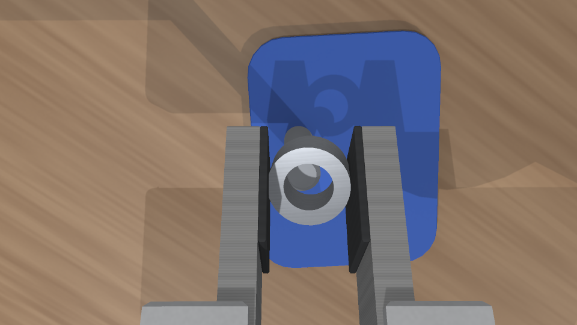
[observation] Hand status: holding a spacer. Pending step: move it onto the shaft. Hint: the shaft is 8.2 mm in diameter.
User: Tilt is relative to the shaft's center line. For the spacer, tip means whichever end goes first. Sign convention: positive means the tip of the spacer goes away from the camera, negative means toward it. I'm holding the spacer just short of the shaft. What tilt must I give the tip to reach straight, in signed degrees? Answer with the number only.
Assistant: 4
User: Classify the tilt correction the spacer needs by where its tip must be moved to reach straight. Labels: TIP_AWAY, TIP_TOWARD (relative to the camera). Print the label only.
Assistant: TIP_AWAY
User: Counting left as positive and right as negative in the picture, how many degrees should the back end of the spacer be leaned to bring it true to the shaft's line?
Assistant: -6°
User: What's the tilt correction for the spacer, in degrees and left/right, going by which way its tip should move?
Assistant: 6° left
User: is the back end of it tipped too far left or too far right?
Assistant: left
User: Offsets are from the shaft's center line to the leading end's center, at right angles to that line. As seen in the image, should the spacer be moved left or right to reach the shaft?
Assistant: Left
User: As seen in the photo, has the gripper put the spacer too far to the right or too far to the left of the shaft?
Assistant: It has put it too far to the right.
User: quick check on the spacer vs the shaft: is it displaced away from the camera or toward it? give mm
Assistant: toward the camera, 2 mm
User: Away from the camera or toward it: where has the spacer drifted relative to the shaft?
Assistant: Toward it
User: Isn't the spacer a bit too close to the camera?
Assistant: Yes
